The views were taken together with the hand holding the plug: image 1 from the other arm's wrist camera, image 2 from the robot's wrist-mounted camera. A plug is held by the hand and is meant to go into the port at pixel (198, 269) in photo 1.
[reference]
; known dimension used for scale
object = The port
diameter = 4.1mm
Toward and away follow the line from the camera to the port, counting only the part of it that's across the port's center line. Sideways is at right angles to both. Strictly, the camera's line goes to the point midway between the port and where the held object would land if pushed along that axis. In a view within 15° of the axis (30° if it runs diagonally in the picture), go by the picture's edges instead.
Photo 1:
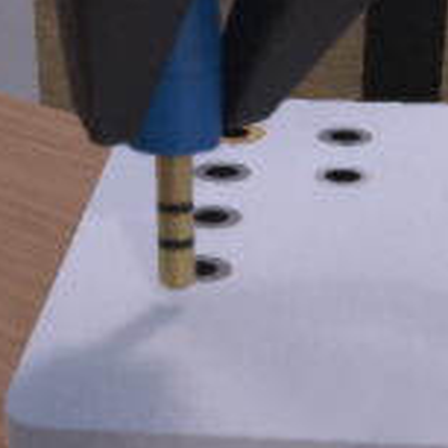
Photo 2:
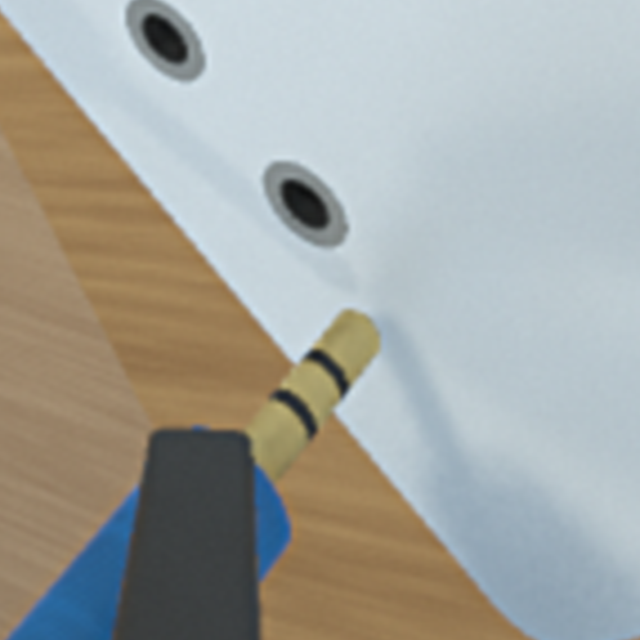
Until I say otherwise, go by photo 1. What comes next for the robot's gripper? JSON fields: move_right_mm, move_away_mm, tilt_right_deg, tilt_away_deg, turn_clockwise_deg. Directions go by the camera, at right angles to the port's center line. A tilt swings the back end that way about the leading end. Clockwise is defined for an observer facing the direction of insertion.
{"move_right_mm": 2.2, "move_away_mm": 7.9, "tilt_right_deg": 0, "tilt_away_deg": -3, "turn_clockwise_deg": 0}
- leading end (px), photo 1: [176, 285]
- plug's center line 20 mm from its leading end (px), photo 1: [172, 76]
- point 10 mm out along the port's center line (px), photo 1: [197, 174]
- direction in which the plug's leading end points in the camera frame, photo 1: [0.00, 0.87, 0.50]
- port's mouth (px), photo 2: [305, 204]
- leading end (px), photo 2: [364, 326]
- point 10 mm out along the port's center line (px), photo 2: [217, 315]
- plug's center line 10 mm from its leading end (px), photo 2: [273, 440]
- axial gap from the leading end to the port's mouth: 1.7 mm
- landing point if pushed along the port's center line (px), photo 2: [377, 306]
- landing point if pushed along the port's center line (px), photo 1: [177, 301]
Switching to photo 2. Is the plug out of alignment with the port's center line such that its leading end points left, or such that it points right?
right
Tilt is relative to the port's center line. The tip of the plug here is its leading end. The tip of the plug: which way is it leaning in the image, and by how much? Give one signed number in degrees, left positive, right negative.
-3°
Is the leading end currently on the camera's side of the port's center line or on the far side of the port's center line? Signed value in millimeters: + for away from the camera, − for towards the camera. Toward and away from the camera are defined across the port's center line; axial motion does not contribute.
3.0
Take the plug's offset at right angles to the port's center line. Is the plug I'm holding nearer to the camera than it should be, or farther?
It's farther than it should be.
